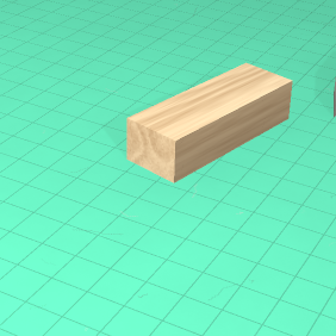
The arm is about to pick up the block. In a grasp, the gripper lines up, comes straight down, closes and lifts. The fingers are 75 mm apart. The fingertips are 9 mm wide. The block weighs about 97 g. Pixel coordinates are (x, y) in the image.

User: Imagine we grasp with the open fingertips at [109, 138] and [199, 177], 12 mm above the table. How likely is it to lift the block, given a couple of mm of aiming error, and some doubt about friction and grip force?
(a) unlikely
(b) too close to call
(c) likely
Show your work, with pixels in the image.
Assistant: Way in: clear.
The fingers overlap it by 19 mm from their tips.
Width at the pads: 41 mm
Once gripped, the pads press on it head-on.
Weight: about 97 g
Center of mass: [212, 118], 62 mm horizontally from the middle of where it's gripped
The pads can hold that.
Answer: c
